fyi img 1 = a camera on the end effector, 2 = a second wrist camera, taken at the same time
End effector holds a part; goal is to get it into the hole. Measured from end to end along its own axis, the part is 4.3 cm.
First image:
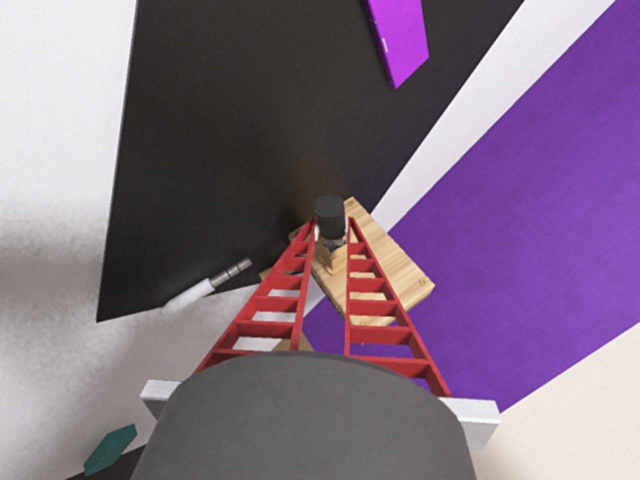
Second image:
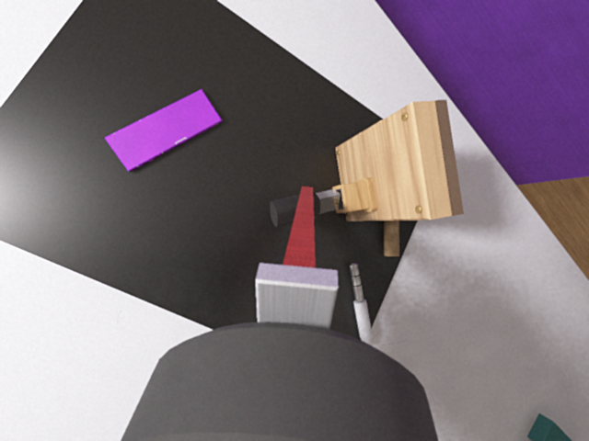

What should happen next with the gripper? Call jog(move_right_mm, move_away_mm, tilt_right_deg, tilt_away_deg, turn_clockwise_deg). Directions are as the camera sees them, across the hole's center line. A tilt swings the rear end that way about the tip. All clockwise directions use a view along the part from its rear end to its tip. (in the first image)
jog(0.5, -1.5, 2, 5, -37)
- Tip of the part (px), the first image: (334, 240)
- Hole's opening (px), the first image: (335, 243)
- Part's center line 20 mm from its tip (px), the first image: (332, 226)
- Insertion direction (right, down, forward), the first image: [0.06, 0.52, 0.85]
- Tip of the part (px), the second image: (336, 199)
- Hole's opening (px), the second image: (339, 199)
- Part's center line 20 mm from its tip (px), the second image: (308, 205)
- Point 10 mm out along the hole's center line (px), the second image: (325, 201)
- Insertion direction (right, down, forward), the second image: [0.95, -0.15, 0.29]
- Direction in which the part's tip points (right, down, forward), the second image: [0.91, -0.22, 0.34]
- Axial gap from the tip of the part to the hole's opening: 2 mm
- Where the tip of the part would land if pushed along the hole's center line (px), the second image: (338, 198)
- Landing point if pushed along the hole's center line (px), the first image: (334, 241)
